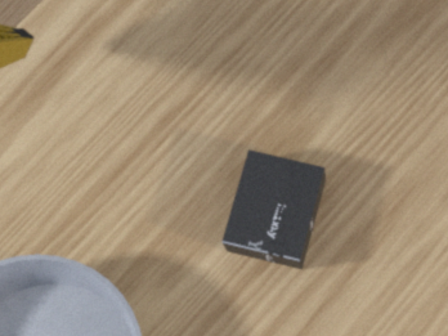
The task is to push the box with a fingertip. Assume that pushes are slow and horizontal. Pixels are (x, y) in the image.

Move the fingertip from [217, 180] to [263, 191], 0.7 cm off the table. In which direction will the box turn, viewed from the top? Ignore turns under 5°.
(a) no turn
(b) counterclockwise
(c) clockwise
c
